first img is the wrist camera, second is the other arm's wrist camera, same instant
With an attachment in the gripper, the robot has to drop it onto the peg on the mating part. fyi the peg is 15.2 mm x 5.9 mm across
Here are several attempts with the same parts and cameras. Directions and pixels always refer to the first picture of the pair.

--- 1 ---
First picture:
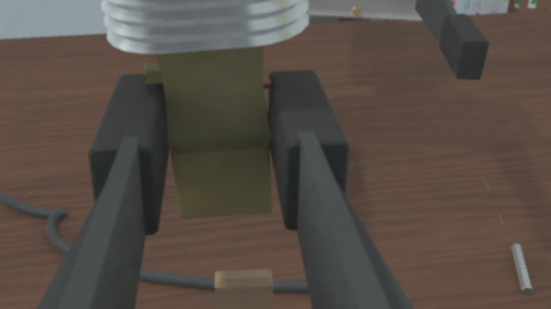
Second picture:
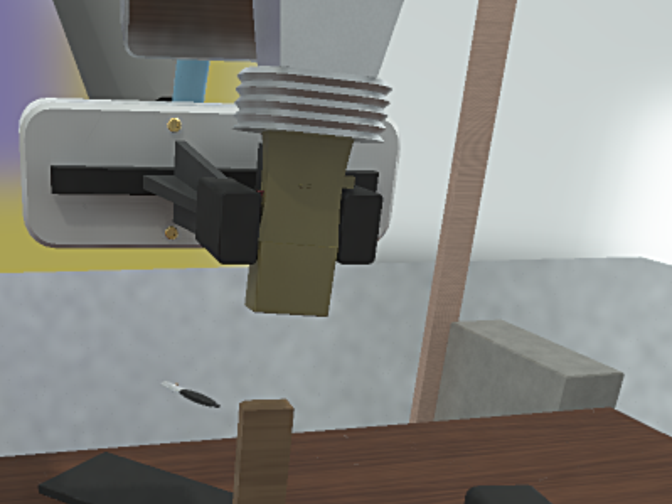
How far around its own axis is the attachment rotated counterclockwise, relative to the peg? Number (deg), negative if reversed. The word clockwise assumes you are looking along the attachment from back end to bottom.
-1

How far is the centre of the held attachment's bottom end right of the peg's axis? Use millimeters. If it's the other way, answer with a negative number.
-4.1
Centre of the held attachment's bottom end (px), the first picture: x=226, y=199
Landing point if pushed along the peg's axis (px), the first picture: x=228, y=283

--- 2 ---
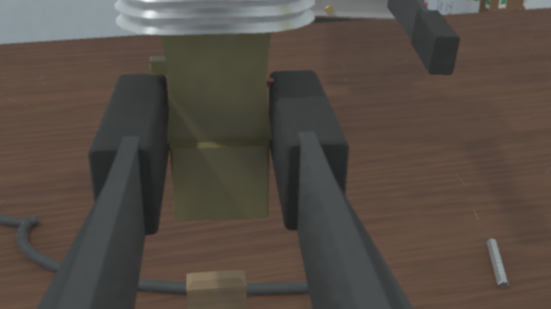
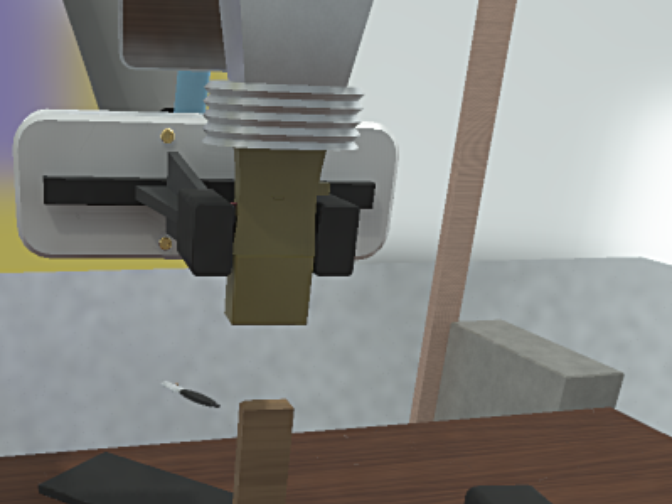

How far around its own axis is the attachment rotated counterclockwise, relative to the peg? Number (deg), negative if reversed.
-3

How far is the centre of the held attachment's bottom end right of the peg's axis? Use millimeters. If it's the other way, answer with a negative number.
+1.8
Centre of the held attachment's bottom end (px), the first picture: x=221, y=204
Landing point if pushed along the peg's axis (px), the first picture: x=223, y=283

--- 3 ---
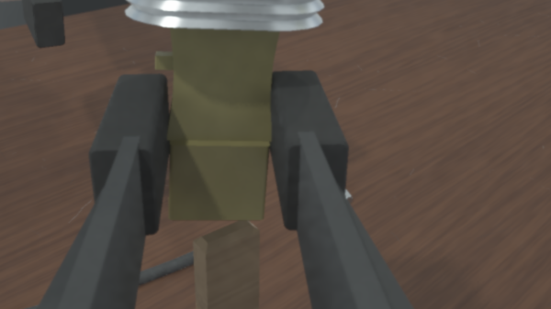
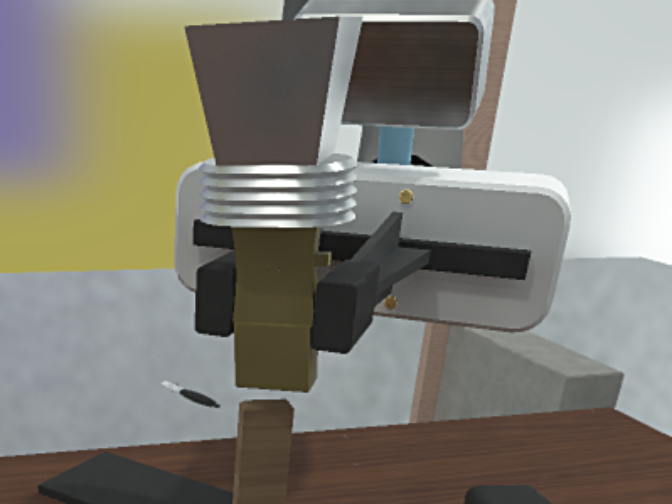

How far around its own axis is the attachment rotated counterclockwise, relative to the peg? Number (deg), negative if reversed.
-29

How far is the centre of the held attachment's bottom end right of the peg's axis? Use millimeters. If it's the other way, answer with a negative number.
-2.5
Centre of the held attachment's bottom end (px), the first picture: x=215, y=206
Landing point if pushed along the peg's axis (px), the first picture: x=216, y=228
